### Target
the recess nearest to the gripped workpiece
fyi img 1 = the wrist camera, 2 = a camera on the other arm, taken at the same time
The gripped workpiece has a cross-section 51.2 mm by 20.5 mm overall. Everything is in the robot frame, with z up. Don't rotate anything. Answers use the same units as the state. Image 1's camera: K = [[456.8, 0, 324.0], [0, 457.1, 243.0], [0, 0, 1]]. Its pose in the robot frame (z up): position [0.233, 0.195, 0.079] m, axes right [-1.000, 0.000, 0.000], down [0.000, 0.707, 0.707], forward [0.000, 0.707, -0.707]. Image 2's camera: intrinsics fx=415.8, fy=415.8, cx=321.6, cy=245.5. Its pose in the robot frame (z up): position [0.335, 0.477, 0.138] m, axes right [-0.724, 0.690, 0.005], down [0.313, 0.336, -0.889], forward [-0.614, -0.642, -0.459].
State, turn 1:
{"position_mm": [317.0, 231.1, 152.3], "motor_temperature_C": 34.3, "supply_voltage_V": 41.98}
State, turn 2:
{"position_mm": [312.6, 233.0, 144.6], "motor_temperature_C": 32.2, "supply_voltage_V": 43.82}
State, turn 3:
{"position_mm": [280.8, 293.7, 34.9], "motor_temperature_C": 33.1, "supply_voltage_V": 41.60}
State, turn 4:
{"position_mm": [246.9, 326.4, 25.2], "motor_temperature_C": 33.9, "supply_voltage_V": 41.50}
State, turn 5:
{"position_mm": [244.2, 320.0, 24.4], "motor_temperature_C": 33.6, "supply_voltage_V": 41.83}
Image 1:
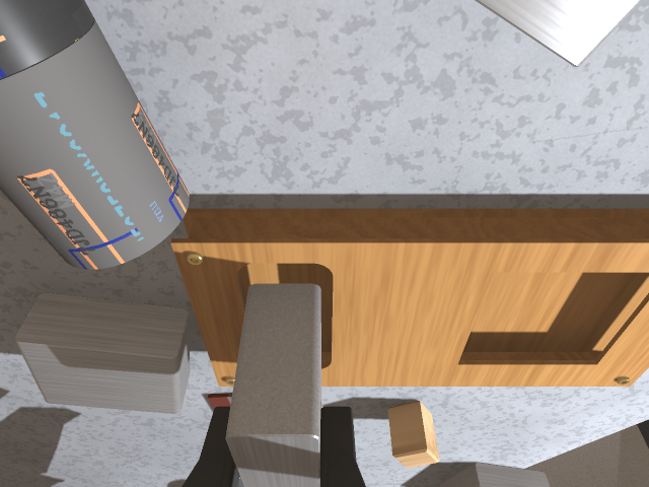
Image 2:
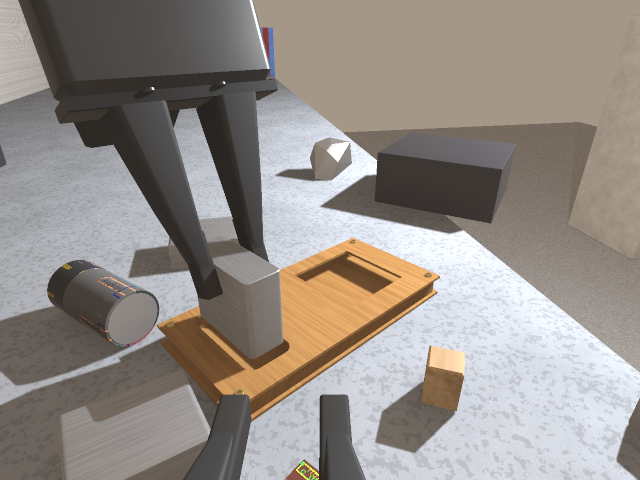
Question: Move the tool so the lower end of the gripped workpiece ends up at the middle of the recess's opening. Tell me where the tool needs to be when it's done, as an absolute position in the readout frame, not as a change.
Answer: [244.2, 319.4, 20.7]

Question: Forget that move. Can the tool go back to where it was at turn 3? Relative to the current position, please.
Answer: [36.6, -26.3, 10.5]

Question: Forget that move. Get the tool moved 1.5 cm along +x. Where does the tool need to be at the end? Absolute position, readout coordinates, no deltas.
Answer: [259.2, 320.0, 24.4]
